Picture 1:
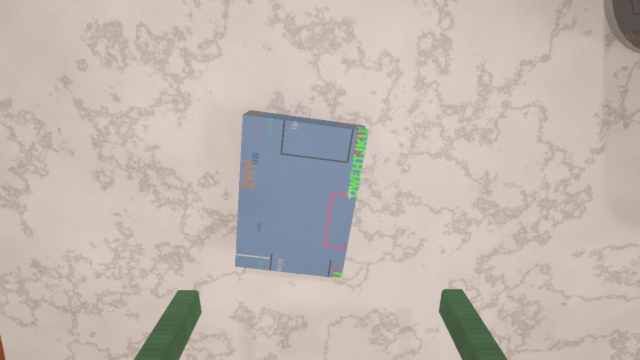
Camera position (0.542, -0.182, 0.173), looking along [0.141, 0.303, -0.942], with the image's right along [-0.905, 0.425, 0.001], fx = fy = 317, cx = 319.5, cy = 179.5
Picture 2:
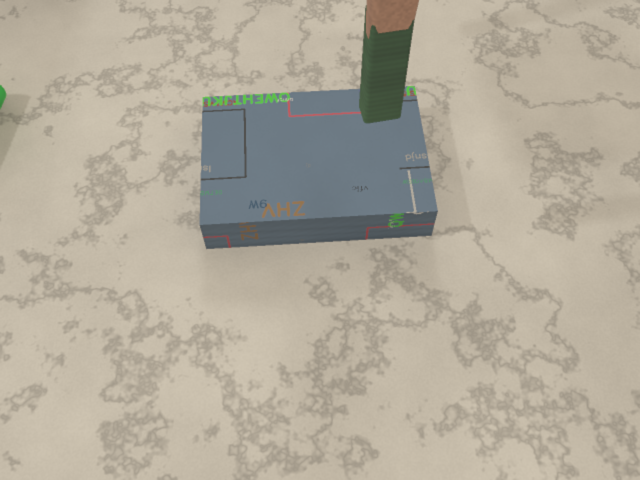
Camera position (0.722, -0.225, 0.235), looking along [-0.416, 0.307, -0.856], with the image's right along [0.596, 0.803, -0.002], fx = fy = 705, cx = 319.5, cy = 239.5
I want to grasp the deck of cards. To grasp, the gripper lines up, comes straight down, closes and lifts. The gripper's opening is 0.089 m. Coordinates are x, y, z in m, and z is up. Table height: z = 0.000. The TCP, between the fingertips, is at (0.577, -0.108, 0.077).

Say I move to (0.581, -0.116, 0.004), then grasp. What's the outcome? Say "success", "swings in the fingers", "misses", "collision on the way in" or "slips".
success

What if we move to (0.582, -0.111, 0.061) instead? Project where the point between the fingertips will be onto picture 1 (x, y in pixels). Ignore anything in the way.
(305, 274)

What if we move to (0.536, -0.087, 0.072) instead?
(438, 296)
